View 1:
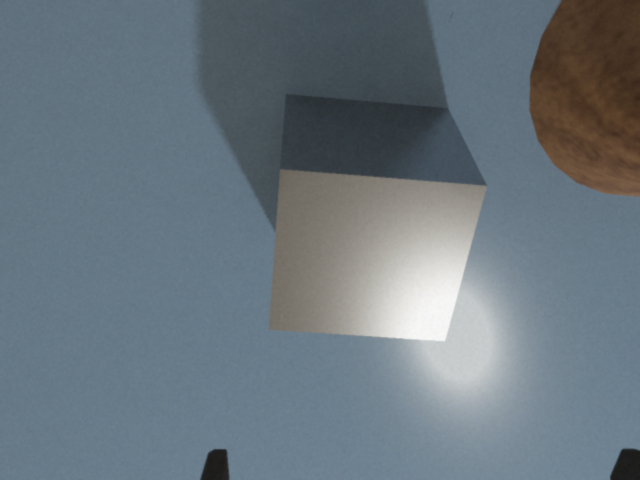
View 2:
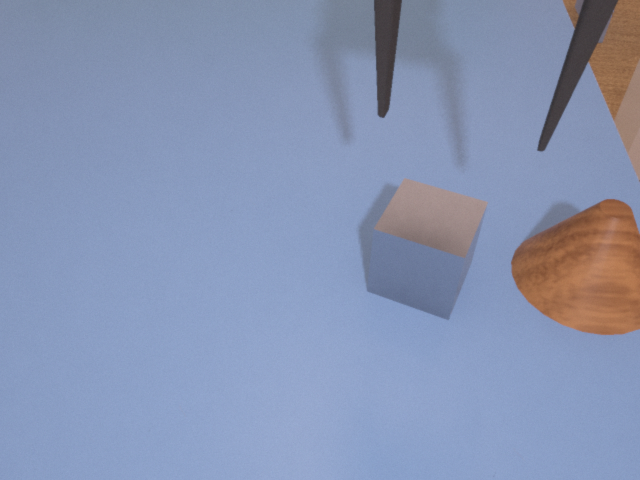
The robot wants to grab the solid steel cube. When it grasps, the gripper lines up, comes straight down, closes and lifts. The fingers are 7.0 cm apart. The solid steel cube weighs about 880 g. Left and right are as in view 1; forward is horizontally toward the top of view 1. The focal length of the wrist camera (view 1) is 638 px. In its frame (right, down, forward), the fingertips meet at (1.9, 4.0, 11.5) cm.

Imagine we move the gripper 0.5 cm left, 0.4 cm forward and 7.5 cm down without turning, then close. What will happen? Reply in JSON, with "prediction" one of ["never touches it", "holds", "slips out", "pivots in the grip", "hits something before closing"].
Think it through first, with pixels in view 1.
Open fingertips: (236, 223) and (491, 225)
Their height above the table: 3.1 cm
Way in: clear.
The fingers overlap it by 1.8 cm from their tips.
Width at the pads: 4.8 cm
Once gripped, the pads press on it about 5° from head-on.
Weight: about 880 g
Center of mass: (362, 213), 0.1 cm horizontally from the middle of where it's gripped
The pads can hold that.
Answer: {"prediction": "holds"}

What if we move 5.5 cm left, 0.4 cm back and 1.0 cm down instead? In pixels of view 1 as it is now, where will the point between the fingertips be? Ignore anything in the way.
(134, 436)

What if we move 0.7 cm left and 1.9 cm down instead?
(375, 385)

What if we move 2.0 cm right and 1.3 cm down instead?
(515, 405)
